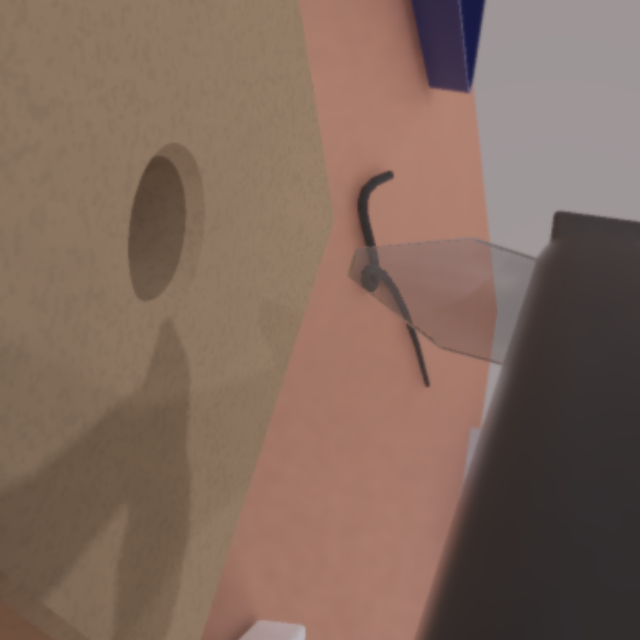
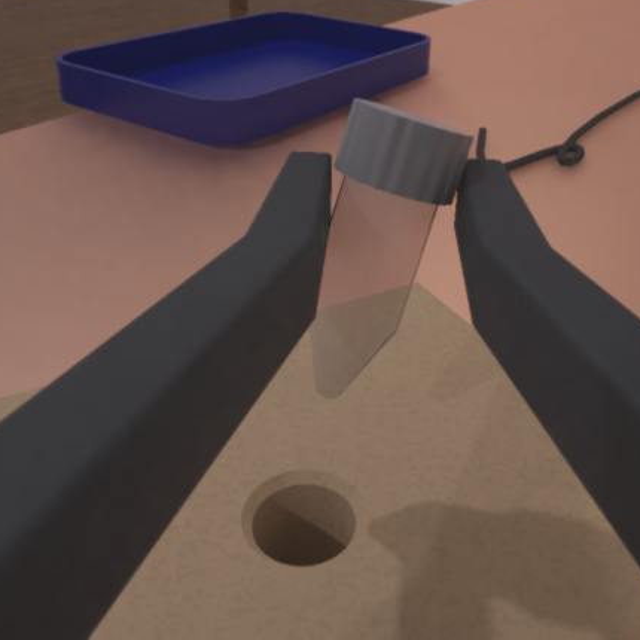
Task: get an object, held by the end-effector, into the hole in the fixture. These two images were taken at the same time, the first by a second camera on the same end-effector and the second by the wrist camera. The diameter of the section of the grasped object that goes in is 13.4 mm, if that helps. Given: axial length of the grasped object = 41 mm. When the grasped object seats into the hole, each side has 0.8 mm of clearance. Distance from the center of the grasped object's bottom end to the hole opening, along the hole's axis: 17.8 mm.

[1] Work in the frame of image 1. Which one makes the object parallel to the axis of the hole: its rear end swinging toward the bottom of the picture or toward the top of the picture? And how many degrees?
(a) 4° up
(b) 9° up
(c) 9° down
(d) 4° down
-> b

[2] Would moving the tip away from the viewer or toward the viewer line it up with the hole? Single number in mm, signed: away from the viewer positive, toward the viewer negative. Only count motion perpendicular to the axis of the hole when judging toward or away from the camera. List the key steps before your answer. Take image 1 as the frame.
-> Image 1: tip at (352, 262), hole at (170, 231)
Image 2: tip at (327, 392), hole at (304, 514)
Let g be the gap along the axis, d the offset away from image 1's camera, and s the offset downward in image 1
s ≈ 0.8 mm
In image 1 it looks 18.5 mm out along the axis: 0.92 g + 0.39 d = 18.5
In image 2 it looks 3.1 mm across the axis (right is positive): 0.44 d + 0.9 s = 3.1
Solving: g = 17.8 mm, d = 5.4 mm
Answer: -5.4

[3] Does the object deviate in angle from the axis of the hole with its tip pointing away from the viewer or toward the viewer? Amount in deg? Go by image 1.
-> toward, 18°

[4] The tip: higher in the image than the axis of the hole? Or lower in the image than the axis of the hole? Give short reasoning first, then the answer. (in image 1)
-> Tip at (352, 262), hole at (170, 231)
Gap along the axis ≈ 17.8 mm
Pushed straight in, it lands at (190, 240)
Its miss has a component of 7.1 px toward the bottom of the picture
Scale that way ≈ 9.41 px/mm
Offset = 7.1 / 9.41 = 0.8 mm
Answer: lower

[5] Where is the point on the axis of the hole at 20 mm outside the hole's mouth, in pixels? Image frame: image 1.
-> (364, 256)

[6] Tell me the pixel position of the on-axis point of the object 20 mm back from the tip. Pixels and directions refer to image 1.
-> (518, 311)

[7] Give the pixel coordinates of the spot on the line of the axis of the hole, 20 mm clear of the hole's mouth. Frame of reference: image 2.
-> (304, 401)

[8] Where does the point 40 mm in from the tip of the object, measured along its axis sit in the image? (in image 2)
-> (413, 120)

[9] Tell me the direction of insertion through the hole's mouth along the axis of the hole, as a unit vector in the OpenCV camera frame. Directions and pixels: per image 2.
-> [-0.04, 0.92, 0.39]

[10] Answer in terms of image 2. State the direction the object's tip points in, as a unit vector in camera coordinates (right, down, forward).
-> [-0.30, 0.94, 0.15]

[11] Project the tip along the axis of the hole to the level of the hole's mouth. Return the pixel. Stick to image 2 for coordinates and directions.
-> (325, 489)

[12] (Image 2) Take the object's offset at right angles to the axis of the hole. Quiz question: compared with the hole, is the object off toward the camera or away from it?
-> Away from it

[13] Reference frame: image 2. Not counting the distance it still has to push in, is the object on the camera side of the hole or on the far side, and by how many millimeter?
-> On the far side, 4.7 mm.
